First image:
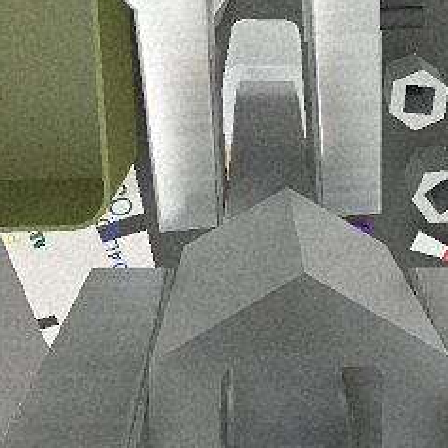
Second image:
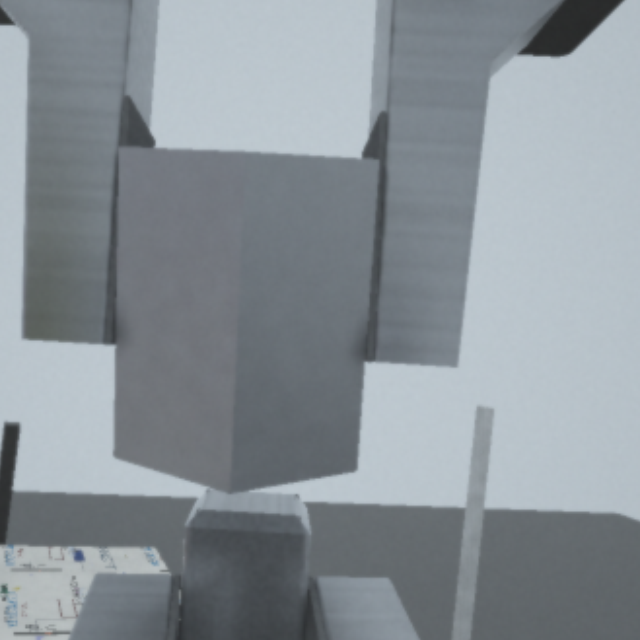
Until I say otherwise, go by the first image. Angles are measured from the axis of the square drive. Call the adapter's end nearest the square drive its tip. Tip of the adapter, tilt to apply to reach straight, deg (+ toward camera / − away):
12°

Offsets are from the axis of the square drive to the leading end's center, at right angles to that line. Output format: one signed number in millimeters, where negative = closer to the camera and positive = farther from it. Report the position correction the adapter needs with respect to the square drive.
-0.7

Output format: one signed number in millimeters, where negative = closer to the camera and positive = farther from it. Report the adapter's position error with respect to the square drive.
0.7

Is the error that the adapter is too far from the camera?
Yes

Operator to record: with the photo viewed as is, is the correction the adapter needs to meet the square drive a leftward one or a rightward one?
Leftward
